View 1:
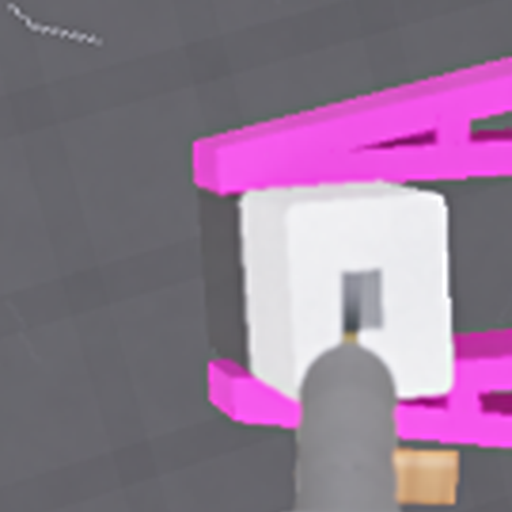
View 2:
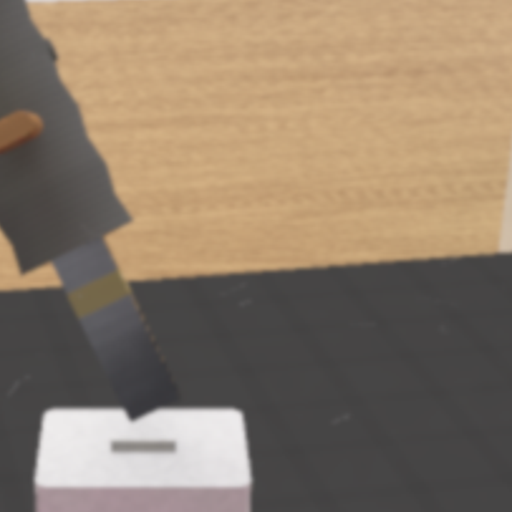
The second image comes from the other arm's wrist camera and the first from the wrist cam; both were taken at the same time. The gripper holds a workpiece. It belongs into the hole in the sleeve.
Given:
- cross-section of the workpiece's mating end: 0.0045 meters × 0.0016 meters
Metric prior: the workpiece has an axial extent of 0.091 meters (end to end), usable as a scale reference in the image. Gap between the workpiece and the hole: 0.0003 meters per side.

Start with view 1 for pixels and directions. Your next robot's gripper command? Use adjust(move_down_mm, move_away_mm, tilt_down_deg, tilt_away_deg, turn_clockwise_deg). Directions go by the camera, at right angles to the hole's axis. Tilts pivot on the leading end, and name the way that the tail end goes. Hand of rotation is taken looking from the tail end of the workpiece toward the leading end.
adjust(-0.1, 2.6, -31, 5, 0)
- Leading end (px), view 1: (349, 292)
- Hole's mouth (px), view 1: (371, 300)
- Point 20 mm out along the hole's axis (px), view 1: (450, 331)
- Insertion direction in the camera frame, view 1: [-0.31, -0.24, 0.92]
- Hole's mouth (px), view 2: (143, 446)
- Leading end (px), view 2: (156, 409)
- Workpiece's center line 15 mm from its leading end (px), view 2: (72, 238)
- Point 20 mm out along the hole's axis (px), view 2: (143, 201)
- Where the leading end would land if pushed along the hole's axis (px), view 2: (156, 432)
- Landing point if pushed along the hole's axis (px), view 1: (342, 289)
